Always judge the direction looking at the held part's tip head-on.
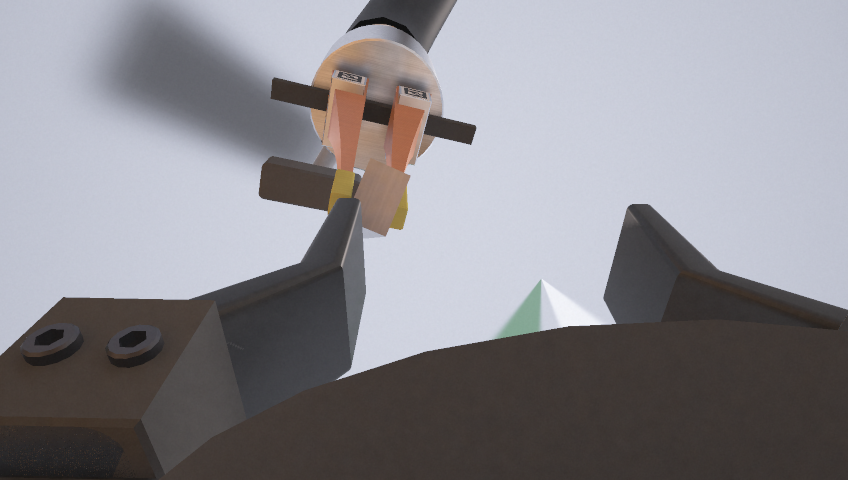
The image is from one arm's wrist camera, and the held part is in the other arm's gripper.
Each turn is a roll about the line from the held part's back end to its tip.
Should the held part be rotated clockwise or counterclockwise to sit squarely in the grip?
counterclockwise
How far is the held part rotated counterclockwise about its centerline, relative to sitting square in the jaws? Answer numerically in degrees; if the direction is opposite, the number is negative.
-12
